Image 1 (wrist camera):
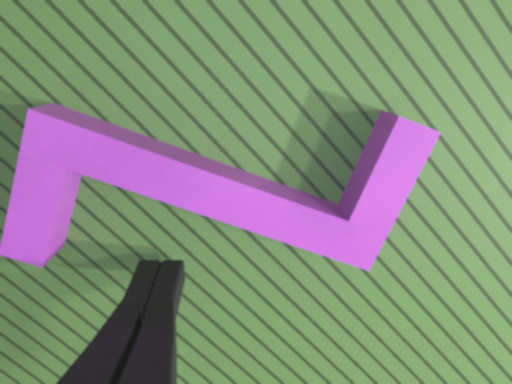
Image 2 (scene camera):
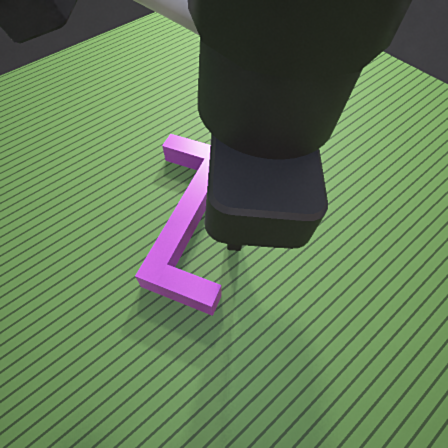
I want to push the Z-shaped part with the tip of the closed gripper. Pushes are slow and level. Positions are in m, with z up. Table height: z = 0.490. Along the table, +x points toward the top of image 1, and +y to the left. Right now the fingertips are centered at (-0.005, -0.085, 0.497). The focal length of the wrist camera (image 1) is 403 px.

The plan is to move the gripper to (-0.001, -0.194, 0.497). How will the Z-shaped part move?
It slides along with almost no turn.

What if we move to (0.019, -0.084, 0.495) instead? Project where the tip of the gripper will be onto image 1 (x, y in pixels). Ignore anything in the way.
(156, 217)

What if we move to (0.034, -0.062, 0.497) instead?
(96, 183)
